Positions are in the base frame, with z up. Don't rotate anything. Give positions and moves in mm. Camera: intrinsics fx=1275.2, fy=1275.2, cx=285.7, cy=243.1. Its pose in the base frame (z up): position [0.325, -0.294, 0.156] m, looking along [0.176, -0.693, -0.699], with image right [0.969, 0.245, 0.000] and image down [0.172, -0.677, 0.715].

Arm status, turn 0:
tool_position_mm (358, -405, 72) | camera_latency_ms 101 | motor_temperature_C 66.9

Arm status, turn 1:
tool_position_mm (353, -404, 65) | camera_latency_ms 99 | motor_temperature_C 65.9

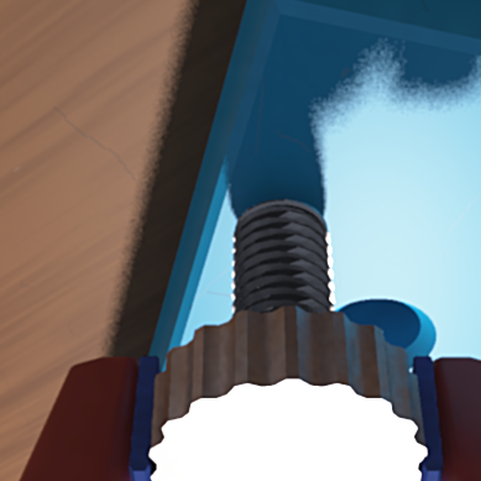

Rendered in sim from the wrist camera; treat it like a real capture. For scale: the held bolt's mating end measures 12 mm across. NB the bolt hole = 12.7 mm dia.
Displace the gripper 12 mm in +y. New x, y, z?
(353, -392, 65)
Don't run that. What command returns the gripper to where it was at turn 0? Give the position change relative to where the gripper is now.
(5, -1, 7)
